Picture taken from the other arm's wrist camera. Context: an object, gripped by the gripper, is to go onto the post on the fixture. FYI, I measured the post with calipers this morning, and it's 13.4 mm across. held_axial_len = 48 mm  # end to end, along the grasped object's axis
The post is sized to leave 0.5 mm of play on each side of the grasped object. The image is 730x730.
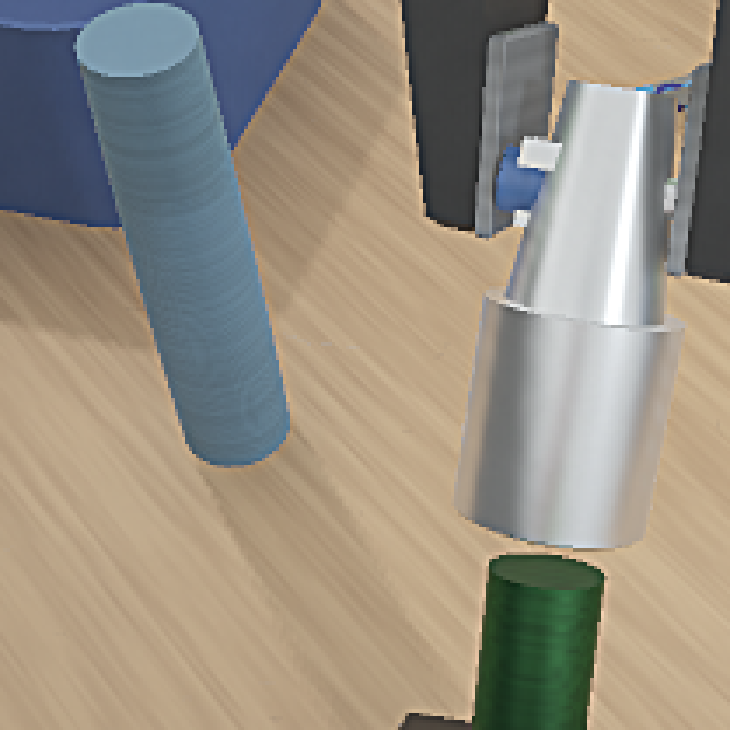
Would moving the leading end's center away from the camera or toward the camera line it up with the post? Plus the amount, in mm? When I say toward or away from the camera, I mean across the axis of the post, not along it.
4.4 mm toward
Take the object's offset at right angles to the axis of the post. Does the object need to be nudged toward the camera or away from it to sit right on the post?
Toward it
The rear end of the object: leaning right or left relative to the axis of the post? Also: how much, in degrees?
3 degrees right
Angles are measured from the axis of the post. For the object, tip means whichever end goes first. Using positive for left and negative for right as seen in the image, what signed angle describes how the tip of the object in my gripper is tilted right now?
3°
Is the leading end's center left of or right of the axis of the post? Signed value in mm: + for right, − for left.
-0.5
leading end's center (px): (548, 517)
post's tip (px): (546, 570)
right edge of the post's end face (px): (605, 577)
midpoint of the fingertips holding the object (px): (599, 241)
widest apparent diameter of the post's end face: 118 px
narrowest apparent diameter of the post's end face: 34 px
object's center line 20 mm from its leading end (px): (578, 347)
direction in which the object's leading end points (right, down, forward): [-0.15, 0.94, 0.30]
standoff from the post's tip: 5.0 mm
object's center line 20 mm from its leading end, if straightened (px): (568, 345)
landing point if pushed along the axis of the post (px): (543, 559)
